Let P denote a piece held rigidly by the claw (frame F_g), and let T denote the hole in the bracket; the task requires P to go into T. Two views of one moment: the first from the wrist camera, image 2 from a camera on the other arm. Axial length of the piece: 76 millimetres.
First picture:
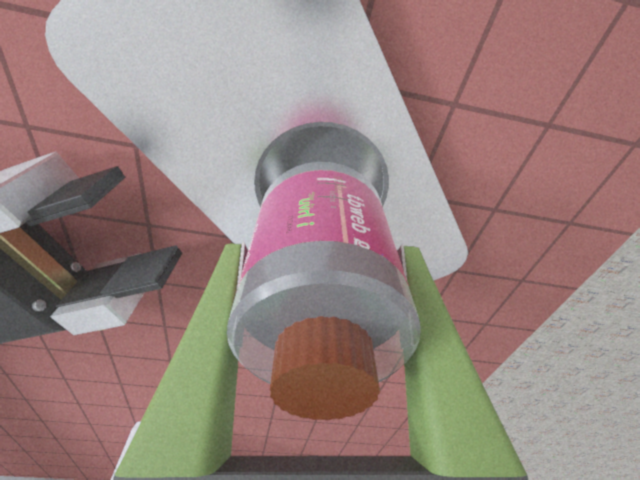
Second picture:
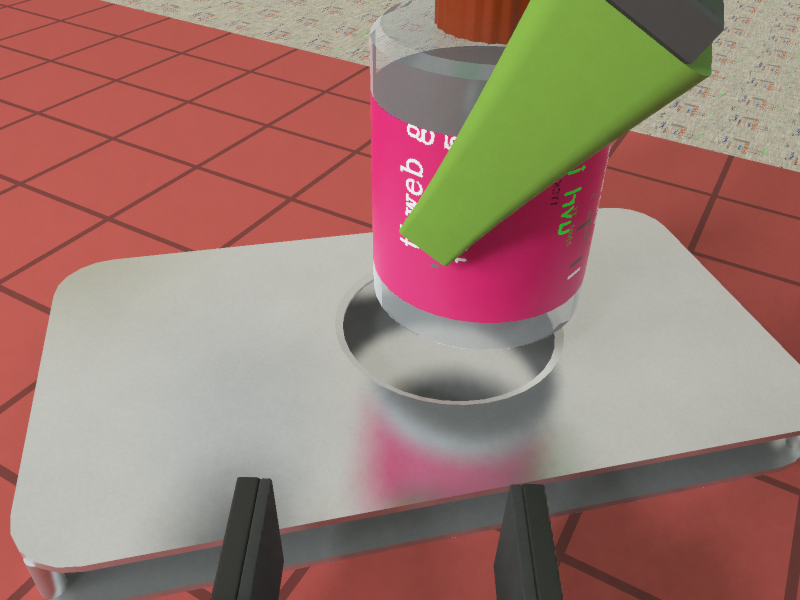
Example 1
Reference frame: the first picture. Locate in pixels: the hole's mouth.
(321, 189)
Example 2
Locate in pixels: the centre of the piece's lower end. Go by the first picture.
(321, 216)
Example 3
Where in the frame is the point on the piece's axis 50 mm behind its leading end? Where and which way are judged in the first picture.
(323, 307)
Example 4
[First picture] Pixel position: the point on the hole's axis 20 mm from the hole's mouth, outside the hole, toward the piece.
(322, 215)
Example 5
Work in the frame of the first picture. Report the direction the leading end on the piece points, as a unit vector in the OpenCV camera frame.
[-0.01, -0.59, 0.81]
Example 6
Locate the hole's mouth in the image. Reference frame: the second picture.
(449, 321)
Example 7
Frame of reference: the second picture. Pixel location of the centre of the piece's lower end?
(475, 288)
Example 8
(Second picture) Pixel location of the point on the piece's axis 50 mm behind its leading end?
(493, 91)
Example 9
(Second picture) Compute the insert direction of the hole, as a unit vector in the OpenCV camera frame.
[-0.04, 0.78, 0.62]
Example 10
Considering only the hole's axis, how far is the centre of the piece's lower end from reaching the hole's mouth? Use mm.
12.5 mm
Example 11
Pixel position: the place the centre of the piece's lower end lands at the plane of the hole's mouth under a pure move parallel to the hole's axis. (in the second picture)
(470, 326)
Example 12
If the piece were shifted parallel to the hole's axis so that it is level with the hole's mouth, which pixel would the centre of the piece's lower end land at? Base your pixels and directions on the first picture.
(321, 201)
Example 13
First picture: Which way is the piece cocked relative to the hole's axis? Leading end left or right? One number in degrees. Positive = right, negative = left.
0
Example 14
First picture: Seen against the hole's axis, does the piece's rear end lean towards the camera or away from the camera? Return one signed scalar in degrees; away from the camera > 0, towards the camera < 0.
-2
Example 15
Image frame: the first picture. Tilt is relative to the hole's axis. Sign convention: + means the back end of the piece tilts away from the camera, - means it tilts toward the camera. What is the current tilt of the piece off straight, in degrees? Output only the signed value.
-2
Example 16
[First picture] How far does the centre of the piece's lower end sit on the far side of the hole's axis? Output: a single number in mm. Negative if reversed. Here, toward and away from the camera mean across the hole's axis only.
5.7
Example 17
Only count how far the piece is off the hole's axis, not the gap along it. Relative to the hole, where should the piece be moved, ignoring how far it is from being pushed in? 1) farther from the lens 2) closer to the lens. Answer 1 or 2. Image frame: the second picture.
1
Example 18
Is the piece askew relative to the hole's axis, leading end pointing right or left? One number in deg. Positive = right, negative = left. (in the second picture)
2
